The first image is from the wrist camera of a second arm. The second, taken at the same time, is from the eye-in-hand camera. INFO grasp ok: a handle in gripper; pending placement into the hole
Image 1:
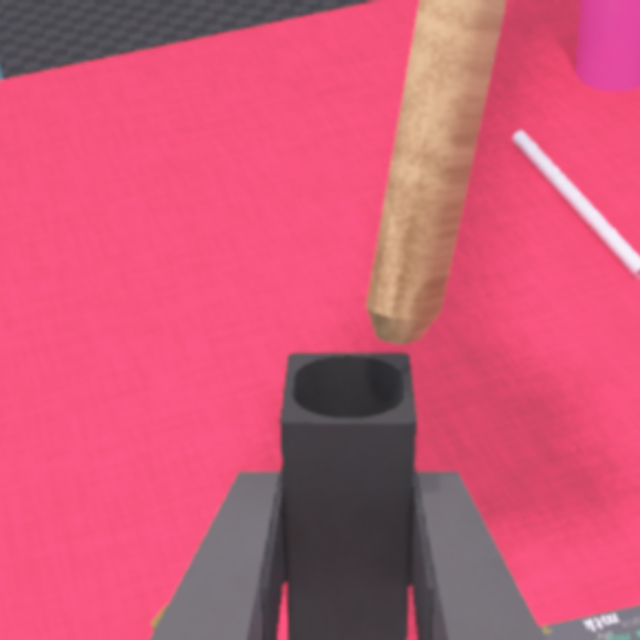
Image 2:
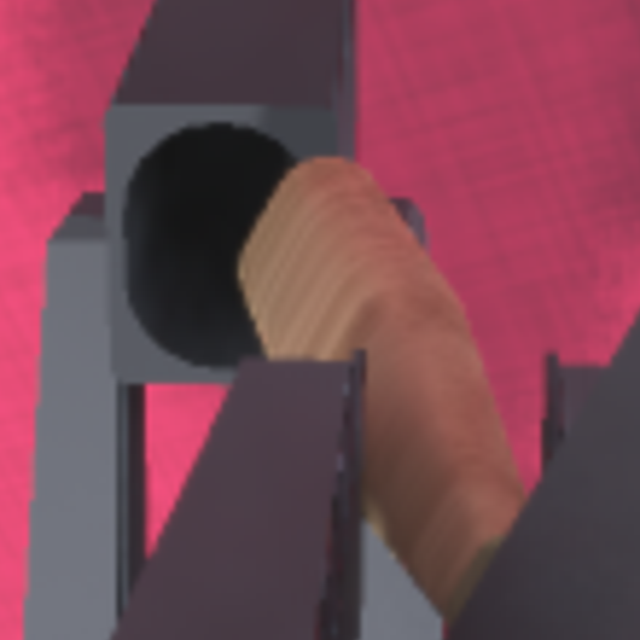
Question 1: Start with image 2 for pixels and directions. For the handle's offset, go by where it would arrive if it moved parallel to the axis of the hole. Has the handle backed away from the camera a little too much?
No

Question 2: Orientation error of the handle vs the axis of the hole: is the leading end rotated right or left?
left

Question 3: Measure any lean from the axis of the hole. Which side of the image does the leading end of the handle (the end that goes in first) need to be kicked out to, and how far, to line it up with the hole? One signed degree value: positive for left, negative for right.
-8°

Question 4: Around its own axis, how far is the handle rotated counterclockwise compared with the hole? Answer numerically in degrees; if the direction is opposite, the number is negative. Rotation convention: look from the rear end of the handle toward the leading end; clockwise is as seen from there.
-30

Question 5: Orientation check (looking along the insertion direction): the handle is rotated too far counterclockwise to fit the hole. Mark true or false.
False

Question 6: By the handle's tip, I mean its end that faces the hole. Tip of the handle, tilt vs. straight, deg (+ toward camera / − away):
-9°

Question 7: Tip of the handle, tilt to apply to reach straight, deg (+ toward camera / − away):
9°

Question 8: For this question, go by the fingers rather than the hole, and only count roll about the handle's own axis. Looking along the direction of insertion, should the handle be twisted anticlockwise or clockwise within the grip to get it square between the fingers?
anticlockwise

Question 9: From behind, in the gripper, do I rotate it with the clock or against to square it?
against
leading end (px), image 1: (398, 336)
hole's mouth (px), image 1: (348, 385)
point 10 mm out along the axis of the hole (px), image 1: (348, 314)
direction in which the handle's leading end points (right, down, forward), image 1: [-0.16, 0.88, 0.44]
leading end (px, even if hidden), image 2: (305, 229)
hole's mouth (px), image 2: (221, 248)
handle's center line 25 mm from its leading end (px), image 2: (346, 306)
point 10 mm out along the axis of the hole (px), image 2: (210, 292)
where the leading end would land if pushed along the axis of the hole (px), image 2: (309, 206)
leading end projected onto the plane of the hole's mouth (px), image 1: (397, 374)
